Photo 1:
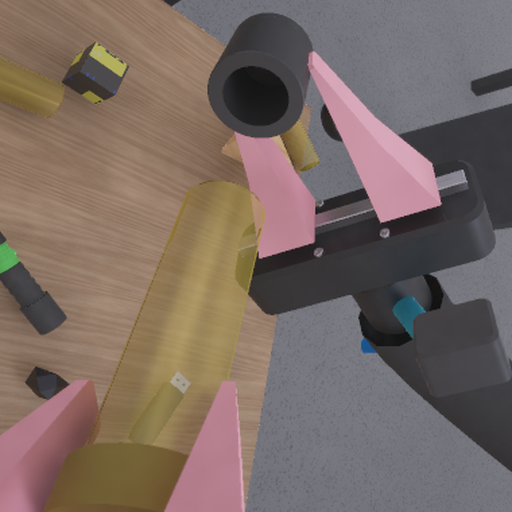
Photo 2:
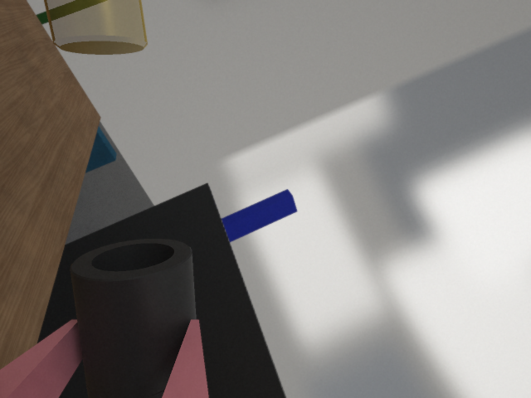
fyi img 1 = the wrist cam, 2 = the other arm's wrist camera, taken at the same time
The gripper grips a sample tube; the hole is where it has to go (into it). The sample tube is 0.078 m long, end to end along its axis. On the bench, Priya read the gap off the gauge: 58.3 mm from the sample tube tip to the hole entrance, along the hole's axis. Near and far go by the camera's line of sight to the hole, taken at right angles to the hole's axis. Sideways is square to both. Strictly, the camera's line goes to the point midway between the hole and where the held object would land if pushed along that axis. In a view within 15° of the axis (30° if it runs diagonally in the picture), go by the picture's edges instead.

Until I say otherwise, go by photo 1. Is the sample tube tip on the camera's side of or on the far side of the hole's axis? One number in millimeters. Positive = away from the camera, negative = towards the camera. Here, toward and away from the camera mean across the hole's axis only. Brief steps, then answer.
Photo 1: tip at x=225, y=208, hole at x=255, y=97
Photo 2: tip at x=103, y=48, hole at x=134, y=255
Let g be the gap along the axis, d the offset away from photo 1's camera, and s the offset to the right in photo 1
s ≈ 2.9 mm
In photo 1 it looks 31.3 mm out along the axis: 0.48 g + 0.88 d - 0.01 s = 31.3
In photo 2 it looks 53.7 mm out along the axis: 0.95 g - 0.12 d - 0.3 s = 53.7
Solving: g = 57.9 mm, d = 4.0 mm
So: +4.0

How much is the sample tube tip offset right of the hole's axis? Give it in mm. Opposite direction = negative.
+2.9

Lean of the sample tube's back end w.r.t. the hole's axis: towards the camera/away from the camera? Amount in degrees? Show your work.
Tip at x=225, y=208
50 mm back along its center line: x=173, y=377
If it were straight, that would be at x=170, y=363
The difference has a component of 13.3 px away from the camera
At about 2.95 px/mm, that's 13.3 / 2.95 = 4.5 mm
Its back end leans asin(4.5 / 50) = 5° that way, so its tip points towards the camera
So: Away, 5°

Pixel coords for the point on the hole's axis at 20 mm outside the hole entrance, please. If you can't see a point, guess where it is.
x=245, y=124

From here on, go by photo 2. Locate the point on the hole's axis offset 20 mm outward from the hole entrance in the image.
x=128, y=191

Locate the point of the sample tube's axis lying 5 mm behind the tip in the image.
x=99, y=27

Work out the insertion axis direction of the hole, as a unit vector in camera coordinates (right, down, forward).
[0.02, 0.98, 0.19]

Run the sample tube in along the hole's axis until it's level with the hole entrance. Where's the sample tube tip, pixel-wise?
x=126, y=261

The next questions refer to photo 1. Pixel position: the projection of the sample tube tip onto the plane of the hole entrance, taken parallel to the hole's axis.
x=260, y=109
